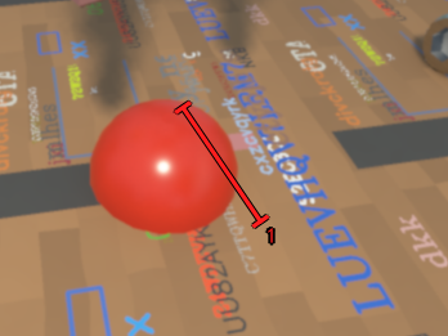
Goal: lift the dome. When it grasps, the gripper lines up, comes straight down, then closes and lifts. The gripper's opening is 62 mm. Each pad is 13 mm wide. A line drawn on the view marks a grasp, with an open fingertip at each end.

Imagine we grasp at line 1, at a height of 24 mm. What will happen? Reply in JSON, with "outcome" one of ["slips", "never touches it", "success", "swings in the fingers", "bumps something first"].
{"outcome": "bumps something first"}
